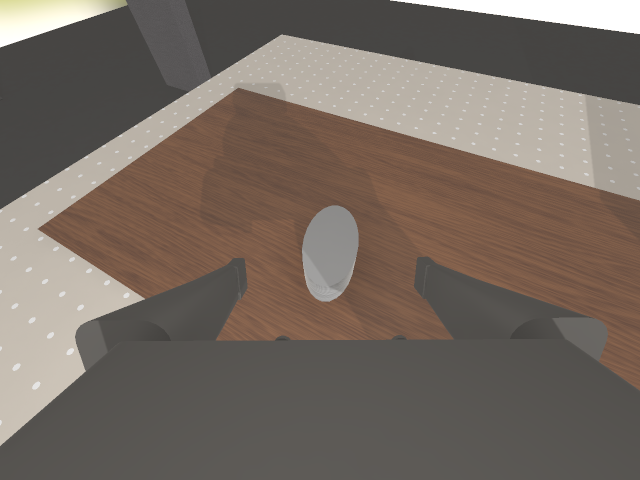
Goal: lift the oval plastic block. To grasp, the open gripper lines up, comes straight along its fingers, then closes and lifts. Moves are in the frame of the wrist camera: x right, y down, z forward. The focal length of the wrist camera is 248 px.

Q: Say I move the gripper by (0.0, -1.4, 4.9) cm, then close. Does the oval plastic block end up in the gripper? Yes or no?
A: Yes

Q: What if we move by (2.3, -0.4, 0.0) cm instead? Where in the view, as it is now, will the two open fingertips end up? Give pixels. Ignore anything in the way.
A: (283, 266) and (452, 265)

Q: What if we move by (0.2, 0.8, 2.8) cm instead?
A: (260, 279) and (403, 278)

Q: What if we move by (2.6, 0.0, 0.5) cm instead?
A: (289, 272) and (452, 271)

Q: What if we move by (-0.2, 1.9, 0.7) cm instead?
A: (247, 300) and (408, 299)
